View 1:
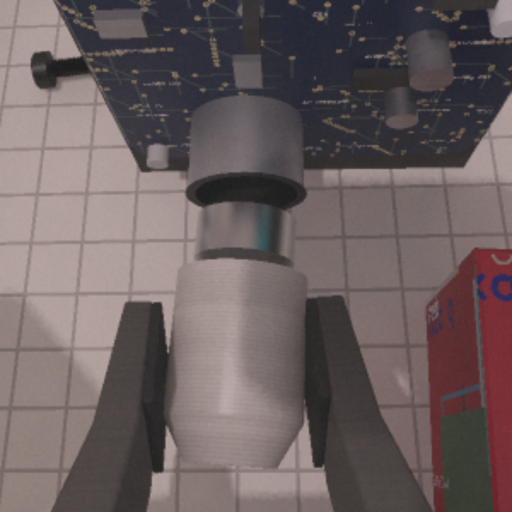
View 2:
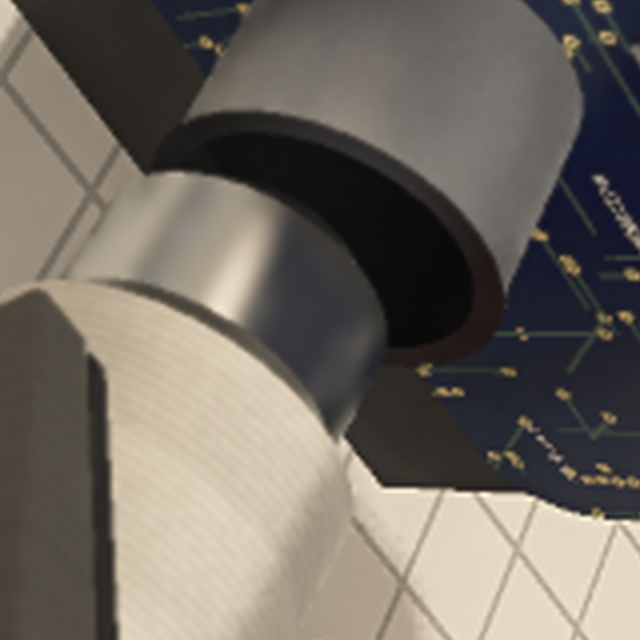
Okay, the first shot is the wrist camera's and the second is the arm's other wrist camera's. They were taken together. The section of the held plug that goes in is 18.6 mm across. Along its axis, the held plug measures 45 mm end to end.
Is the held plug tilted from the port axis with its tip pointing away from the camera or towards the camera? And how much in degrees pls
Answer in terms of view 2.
3 deg away
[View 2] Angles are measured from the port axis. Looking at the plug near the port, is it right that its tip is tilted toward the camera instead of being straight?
No
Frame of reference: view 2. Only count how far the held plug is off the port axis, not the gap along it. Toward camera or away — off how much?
3.4 mm away from the camera.
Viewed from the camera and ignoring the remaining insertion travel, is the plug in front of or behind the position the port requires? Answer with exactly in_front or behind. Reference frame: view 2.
behind
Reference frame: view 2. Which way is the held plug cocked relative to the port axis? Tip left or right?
Right
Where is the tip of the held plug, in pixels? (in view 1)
(247, 205)
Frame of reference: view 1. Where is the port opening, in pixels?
(246, 194)
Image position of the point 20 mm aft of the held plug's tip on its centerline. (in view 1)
(240, 310)
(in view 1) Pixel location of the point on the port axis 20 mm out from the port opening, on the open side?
(245, 303)
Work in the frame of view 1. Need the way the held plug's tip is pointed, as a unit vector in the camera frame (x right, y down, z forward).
[0.07, -0.91, 0.41]
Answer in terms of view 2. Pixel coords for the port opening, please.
(322, 243)
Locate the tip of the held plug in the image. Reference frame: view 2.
(260, 253)
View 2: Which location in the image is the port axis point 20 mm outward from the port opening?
(177, 521)
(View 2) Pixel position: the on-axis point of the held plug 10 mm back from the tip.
(188, 376)
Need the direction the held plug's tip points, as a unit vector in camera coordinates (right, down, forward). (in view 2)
[0.46, -0.64, 0.62]
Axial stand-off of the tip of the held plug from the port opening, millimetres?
0.6 mm
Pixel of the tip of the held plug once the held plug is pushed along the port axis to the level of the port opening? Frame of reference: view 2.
(264, 246)
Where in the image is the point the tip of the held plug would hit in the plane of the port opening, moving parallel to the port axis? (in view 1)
(247, 203)
